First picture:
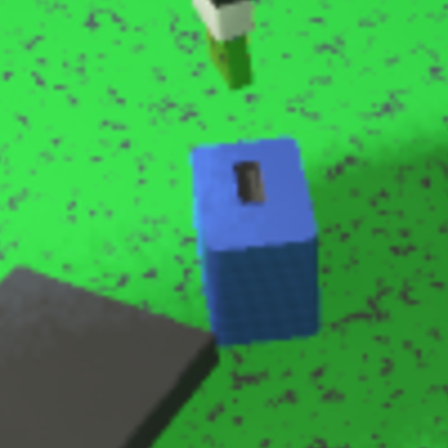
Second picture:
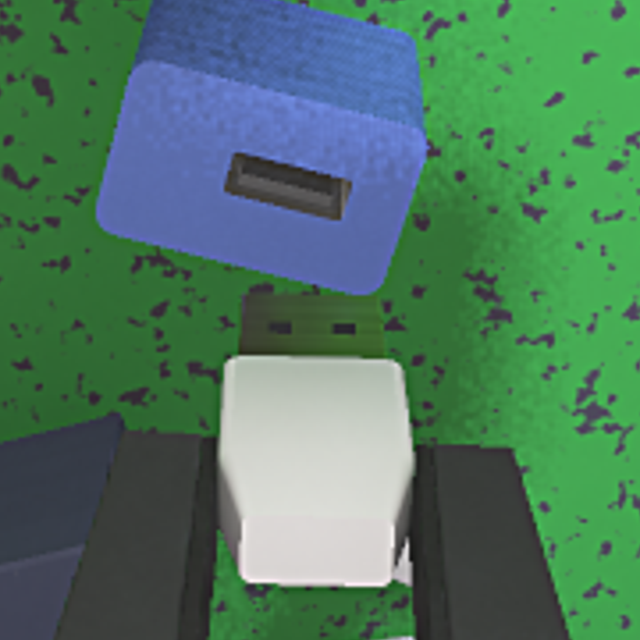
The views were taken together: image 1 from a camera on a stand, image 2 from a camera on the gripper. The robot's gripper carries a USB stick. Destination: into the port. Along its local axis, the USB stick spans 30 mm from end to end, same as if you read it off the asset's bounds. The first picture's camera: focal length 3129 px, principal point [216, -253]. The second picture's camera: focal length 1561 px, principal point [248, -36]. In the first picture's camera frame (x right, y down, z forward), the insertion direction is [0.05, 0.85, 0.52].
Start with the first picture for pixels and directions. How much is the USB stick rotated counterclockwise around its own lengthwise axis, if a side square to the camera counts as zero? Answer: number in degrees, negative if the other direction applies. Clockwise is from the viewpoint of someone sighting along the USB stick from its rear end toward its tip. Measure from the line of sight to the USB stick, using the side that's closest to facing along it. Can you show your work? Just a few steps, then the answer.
Across its tip, its midline runs from [220, 75] to [243, 67]
Square to the camera, that would run from [219, 73] to [243, 69]
So it's rolled about 15° counterclockwise
So: 15
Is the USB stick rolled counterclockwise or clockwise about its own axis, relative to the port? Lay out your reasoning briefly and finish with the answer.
Across its tip, its midline runs from [220, 75] to [243, 67]
Matched to the port, that would run from [219, 73] to [243, 69]
So it's rolled about 14° counterclockwise
So: counterclockwise
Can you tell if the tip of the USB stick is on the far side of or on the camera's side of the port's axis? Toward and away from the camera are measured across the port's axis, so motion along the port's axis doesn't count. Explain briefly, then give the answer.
The first picture: tip at [231, 71], port at [249, 182]
The second picture: tip at [310, 315], port at [287, 186]
Let g be the gap along the axis, d the offset away from the first picture's camera, and s the offset to the right in the first picture
s ≈ -2.1 mm
In the first picture it looks 20.4 mm out along the axis: 0.78 g + 0.63 d = 20.4
In the second picture it looks 2.6 mm across the axis (right is positive): 0.96 d - 0.28 s = 2.6
Solving: g = 24.5 mm, d = 2.1 mm
So: far side
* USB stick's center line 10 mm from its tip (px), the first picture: [225, 27]
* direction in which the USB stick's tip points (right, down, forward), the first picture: [0.12, 0.86, 0.50]
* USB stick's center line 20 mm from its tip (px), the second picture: [314, 457]
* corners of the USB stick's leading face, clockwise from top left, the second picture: [241, 291], [380, 294], [378, 340], [240, 336]
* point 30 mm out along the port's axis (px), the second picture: [276, 365]
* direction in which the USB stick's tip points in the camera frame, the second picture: [0.02, -0.31, 0.95]
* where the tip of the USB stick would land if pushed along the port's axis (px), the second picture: [314, 176]
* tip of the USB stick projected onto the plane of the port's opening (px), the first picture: [238, 176]
